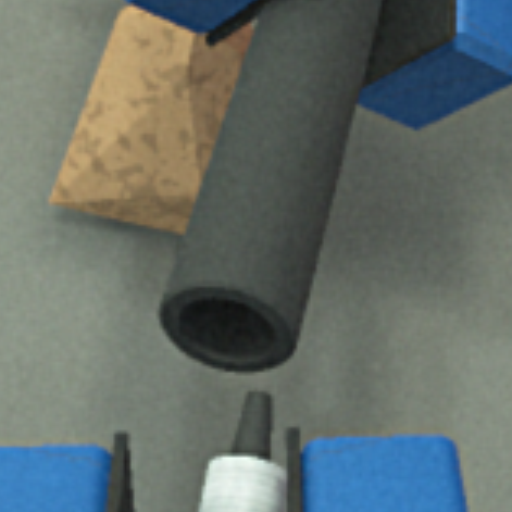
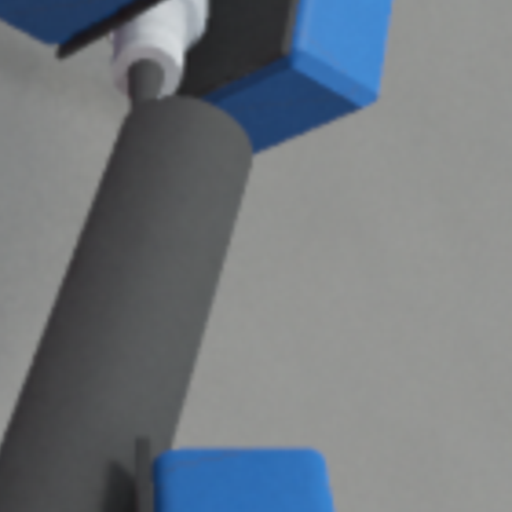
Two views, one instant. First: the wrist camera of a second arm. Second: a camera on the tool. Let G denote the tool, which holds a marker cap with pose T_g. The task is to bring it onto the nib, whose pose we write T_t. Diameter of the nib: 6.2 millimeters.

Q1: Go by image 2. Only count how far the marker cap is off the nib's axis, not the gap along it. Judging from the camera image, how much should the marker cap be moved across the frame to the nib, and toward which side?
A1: 3.5 mm toward the left

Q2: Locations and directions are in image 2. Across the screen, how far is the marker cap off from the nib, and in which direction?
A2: 3.5 mm to the right

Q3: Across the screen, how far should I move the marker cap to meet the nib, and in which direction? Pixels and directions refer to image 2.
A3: 3.5 mm to the left

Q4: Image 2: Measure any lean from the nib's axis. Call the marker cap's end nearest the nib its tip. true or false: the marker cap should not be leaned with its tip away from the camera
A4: false

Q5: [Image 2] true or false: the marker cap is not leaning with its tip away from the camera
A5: true

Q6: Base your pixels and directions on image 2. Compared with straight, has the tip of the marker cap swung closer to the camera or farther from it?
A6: closer

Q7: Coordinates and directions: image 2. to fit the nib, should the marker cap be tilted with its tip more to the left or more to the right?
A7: left

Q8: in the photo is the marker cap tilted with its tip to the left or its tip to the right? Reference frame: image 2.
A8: right

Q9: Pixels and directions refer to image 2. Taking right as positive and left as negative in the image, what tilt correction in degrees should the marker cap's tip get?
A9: -11°
